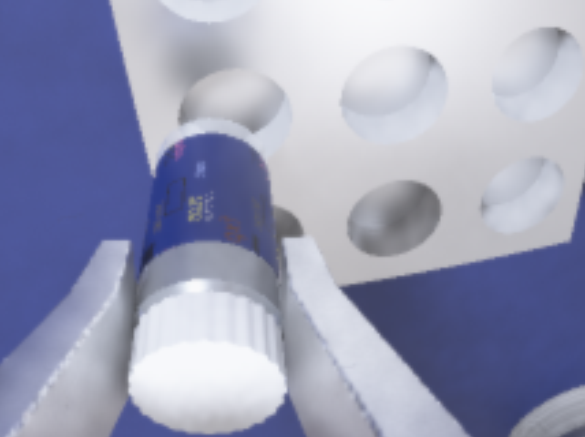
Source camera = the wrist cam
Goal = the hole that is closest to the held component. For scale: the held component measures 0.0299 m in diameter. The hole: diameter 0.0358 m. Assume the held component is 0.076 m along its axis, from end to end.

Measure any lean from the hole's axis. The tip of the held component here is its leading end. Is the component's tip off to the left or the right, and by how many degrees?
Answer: The right, 2°
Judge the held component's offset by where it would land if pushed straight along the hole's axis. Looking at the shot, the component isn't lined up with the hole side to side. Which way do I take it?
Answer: Right
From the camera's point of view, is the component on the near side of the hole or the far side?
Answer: The near side.
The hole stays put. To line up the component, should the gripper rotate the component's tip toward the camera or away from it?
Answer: Rotate the tip 2° toward the camera.
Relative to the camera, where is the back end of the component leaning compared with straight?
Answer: Toward the camera
